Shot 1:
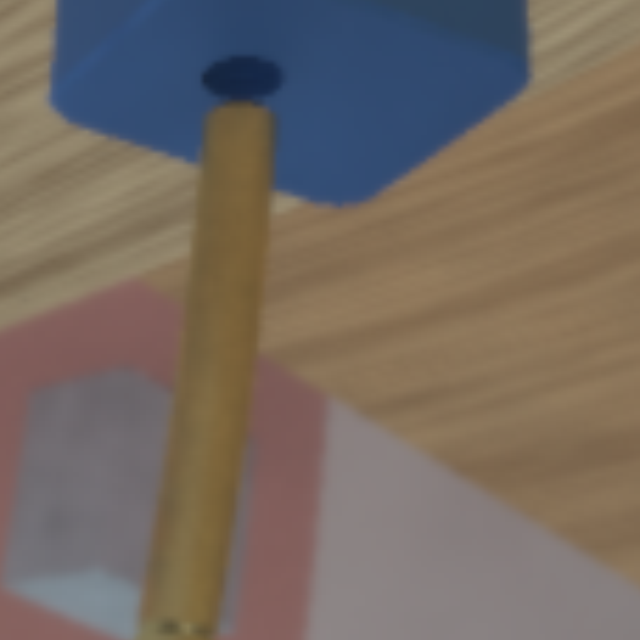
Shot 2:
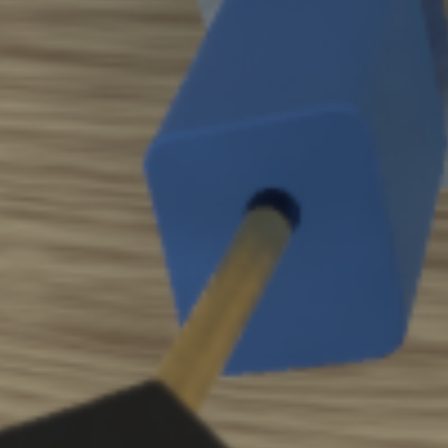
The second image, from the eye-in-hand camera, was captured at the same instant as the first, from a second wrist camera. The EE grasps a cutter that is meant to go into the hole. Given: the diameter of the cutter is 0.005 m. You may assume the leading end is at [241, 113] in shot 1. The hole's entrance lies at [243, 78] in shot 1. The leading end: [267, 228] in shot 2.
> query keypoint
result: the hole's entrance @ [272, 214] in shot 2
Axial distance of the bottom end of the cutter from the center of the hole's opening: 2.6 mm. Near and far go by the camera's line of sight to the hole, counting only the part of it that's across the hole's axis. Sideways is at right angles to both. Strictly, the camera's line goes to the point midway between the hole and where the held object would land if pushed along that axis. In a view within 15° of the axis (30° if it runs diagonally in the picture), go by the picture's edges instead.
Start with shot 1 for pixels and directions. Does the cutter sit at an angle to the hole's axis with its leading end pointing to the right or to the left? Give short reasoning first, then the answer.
Leading end at [241, 113]
30 mm back along its center line: [184, 585]
If it were straight, that would be at [203, 575]
The difference has a component of 18.0 px to the left
At about 16.69 px/mm, that's 18.0 / 16.69 = 1.1 mm
Its rear end leans asin(1.1 / 30) = 2° that way, so its leading end points to the right
Answer: right
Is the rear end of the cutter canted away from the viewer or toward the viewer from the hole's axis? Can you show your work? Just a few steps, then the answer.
If it were straight, the cutter would be seen about 61° from end-on
It's seen about 66° from end-on
Its rear end leans 66 - 61 = 5° away from the viewer, so its leading end points toward the viewer
Answer: away
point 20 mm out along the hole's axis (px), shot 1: [225, 372]
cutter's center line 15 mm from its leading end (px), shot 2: [215, 324]
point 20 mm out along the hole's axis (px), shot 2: [223, 337]
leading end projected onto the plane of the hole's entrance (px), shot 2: [272, 213]
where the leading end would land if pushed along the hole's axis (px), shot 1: [242, 78]
